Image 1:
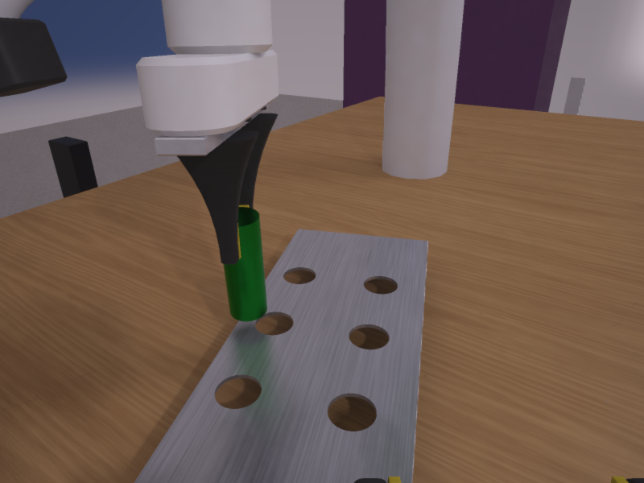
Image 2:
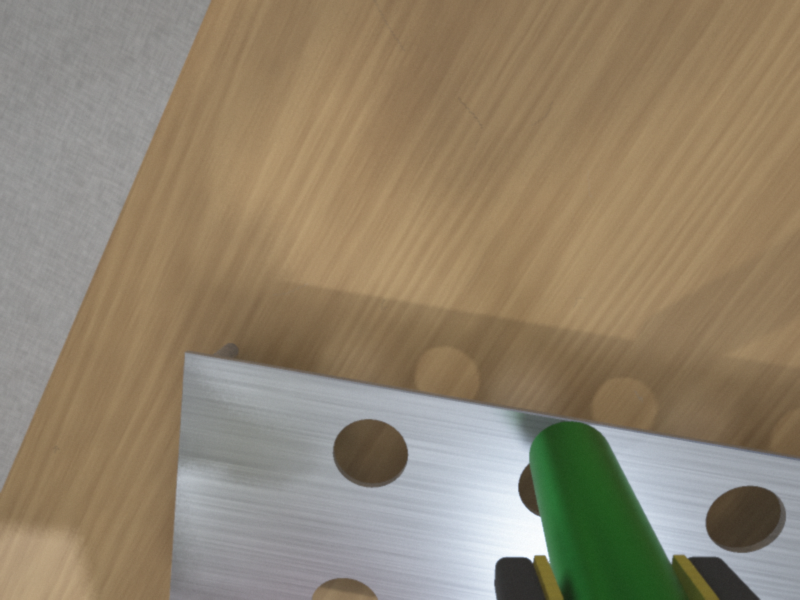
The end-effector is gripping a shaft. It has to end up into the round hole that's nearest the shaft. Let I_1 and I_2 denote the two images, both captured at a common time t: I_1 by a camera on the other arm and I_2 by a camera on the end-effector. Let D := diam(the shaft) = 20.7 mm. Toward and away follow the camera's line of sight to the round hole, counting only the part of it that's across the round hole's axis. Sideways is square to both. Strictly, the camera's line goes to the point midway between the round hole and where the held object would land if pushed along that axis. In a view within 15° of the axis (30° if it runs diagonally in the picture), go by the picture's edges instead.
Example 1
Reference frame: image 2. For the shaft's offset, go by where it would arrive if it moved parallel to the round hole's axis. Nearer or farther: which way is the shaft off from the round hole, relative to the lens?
Nearer

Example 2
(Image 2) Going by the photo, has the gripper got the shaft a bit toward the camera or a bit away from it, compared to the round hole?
A bit toward the camera, 12 mm.

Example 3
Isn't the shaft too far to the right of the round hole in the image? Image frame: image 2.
Yes

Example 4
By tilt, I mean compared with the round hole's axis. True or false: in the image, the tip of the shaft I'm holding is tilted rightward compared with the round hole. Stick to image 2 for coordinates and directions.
True
